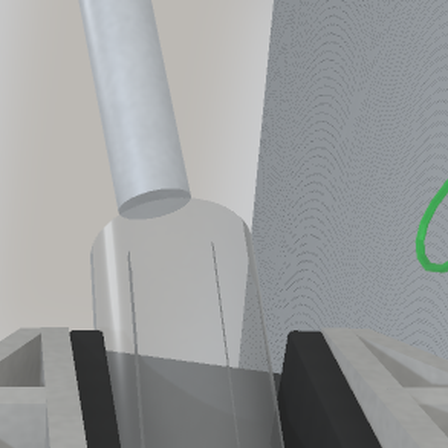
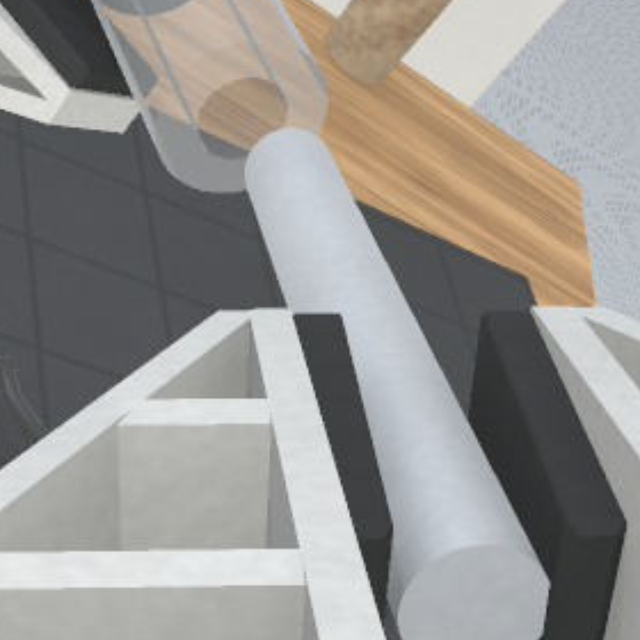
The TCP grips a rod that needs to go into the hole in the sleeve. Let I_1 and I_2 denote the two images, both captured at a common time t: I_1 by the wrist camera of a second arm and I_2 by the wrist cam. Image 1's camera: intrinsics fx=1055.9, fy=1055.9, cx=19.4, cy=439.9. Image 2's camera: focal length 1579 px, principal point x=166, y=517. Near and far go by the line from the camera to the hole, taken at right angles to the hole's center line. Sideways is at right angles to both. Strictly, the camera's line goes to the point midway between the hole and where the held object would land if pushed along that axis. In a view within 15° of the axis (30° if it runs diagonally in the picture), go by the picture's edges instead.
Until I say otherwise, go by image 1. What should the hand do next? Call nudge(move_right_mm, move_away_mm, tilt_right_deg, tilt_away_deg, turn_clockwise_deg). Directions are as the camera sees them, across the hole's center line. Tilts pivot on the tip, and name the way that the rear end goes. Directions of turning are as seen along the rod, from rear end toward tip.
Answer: nudge(1.0, -1.1, 5, 22, 0)
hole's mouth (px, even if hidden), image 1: x=170, y=254
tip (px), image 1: x=154, y=204
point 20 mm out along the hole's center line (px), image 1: x=154, y=86
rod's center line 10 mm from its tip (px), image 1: x=133, y=98
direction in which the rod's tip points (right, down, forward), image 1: [0.16, 0.97, -0.18]
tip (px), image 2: x=288, y=171
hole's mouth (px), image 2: x=242, y=119
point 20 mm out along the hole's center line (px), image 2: x=331, y=295
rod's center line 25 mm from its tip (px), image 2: x=347, y=309
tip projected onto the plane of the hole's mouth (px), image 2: x=260, y=117
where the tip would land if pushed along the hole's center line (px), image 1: x=160, y=264
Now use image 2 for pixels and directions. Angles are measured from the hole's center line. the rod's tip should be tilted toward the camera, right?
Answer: yes
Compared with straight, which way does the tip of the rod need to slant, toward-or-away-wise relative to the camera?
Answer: Toward the camera
